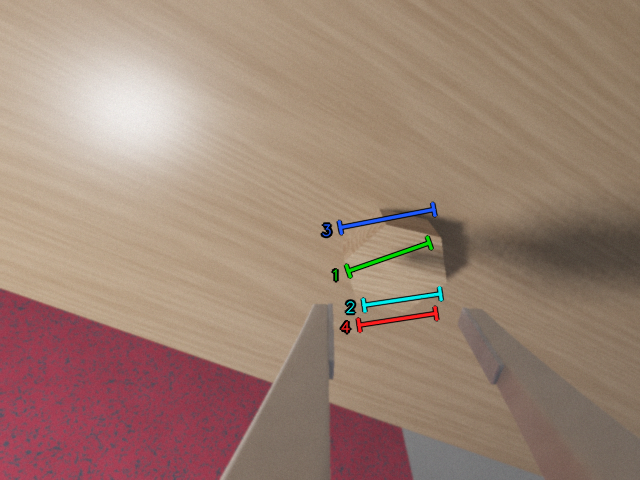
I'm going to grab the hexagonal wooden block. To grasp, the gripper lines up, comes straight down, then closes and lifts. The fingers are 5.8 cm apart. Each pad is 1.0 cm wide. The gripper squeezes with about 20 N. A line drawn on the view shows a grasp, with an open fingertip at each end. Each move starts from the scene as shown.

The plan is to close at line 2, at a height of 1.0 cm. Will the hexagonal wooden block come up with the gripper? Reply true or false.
false

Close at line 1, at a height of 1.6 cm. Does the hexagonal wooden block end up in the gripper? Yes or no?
No
